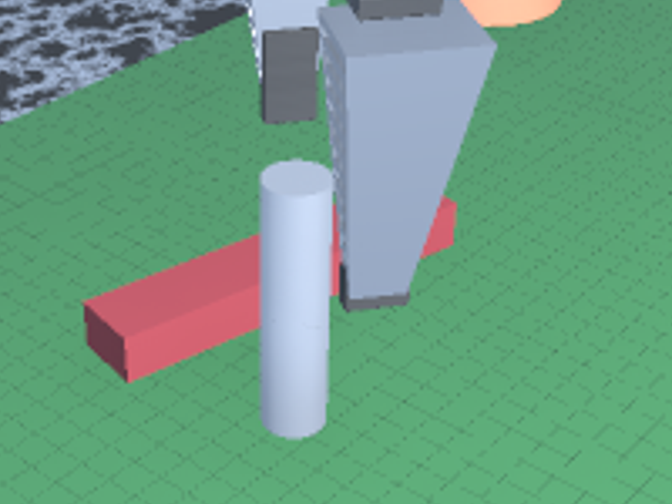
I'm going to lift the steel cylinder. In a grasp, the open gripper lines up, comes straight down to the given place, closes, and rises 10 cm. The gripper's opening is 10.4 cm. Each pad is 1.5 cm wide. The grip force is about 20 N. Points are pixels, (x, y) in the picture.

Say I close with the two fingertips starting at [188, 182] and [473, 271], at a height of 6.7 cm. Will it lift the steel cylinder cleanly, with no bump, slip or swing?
No
